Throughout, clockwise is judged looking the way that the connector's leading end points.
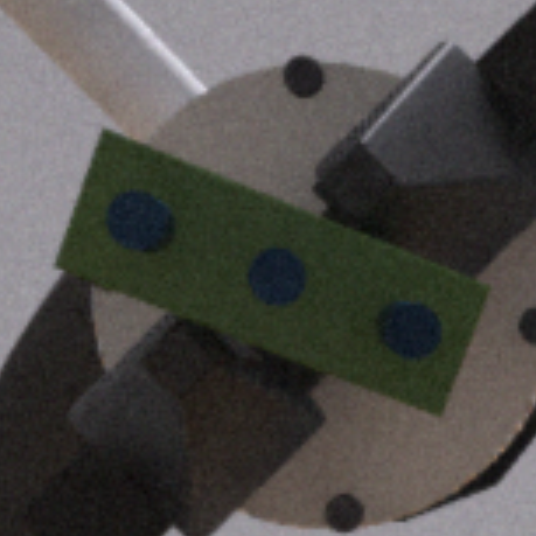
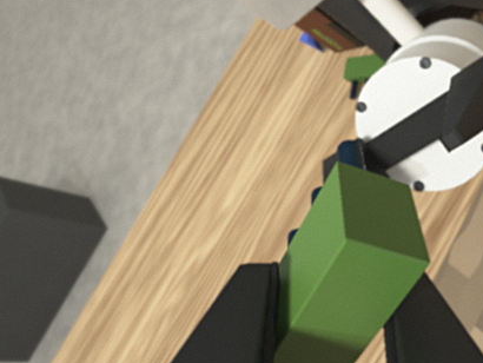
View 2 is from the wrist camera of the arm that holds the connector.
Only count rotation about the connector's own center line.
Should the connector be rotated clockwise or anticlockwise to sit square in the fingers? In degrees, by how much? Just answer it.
Anticlockwise, 25 degrees

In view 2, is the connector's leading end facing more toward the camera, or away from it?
Away

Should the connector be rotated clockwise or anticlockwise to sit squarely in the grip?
Anticlockwise

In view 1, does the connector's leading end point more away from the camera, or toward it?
Toward
